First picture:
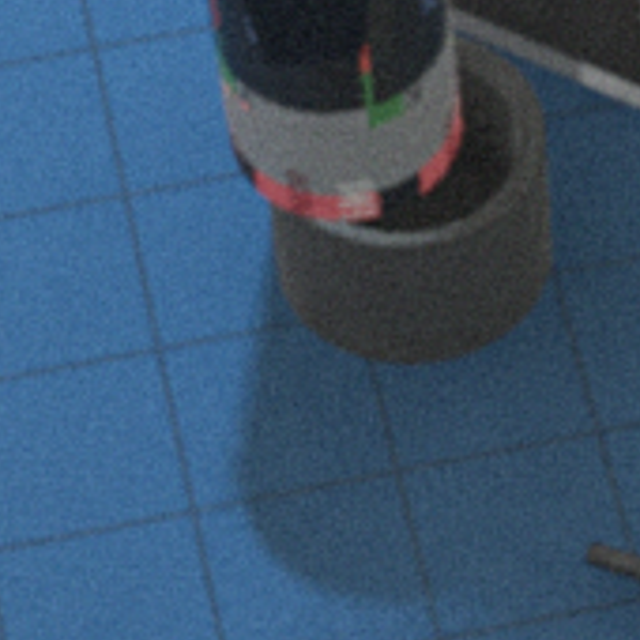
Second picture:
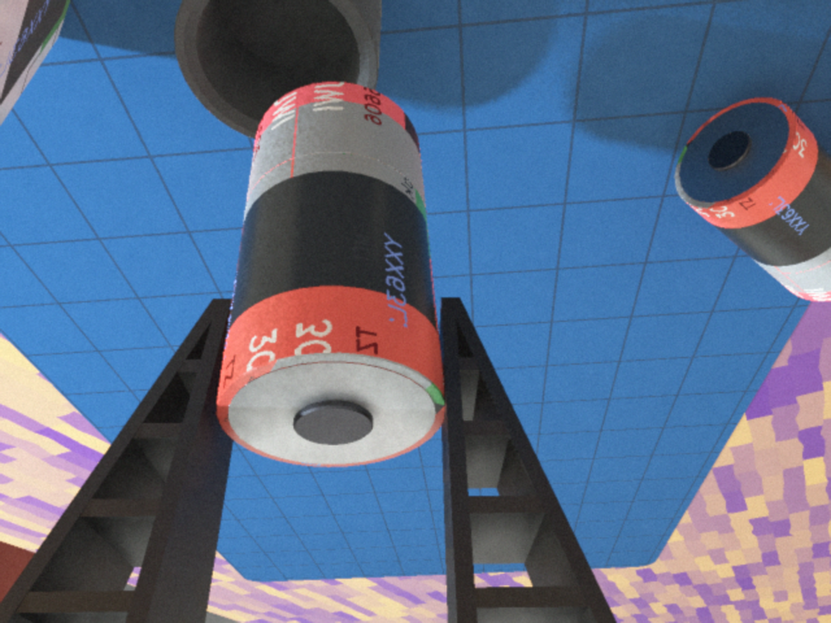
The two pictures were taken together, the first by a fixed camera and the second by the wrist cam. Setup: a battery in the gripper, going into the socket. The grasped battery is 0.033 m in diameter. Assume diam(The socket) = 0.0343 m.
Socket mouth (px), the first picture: (403, 134)
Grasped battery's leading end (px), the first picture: (345, 127)
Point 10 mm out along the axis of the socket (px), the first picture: (399, 91)
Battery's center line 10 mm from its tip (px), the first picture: (340, 85)
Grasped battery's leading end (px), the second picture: (338, 153)
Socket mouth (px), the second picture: (278, 63)
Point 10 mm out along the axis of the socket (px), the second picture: (272, 90)
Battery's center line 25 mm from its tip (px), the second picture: (337, 241)
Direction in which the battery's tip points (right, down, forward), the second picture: [-0.06, -0.79, 0.61]
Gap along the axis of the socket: 19 mm
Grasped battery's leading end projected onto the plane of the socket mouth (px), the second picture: (344, 100)
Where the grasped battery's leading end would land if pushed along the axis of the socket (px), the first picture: (354, 210)
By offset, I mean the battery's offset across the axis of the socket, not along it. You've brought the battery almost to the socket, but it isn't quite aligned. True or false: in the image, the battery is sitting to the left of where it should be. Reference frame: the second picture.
False
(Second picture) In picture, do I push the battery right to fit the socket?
No
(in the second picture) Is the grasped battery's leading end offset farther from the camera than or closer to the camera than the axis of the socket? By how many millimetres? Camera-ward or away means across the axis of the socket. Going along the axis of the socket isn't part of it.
5 mm farther
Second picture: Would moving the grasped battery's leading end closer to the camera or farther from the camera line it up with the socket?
Closer
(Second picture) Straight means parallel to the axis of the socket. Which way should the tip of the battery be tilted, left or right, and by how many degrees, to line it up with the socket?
Right, 3 degrees
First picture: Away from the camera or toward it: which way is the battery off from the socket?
toward
